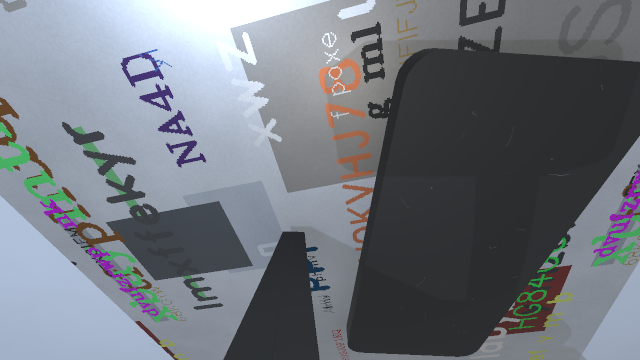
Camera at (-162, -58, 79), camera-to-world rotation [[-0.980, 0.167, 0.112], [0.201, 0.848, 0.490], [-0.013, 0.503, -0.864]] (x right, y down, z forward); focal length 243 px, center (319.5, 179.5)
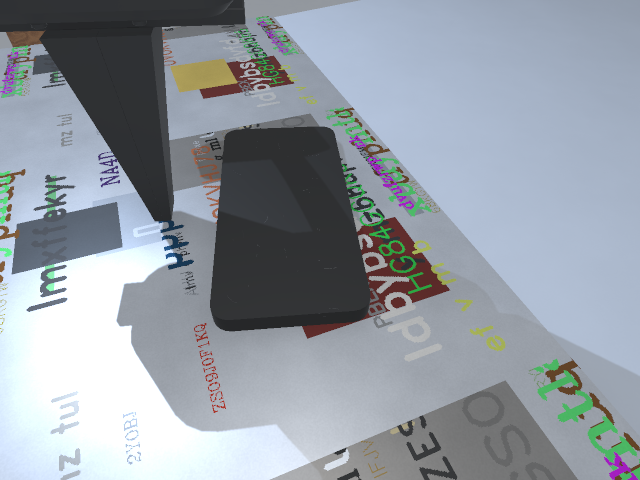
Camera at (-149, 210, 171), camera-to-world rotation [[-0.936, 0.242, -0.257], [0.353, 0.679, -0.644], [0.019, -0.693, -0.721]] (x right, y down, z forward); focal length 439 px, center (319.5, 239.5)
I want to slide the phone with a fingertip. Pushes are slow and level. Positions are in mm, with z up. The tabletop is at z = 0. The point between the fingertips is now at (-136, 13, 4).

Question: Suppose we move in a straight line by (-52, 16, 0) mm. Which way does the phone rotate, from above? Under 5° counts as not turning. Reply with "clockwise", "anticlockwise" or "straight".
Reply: straight

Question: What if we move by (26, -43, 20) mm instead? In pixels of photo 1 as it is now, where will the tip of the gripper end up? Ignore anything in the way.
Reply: (157, 196)

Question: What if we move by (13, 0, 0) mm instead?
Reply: (264, 248)
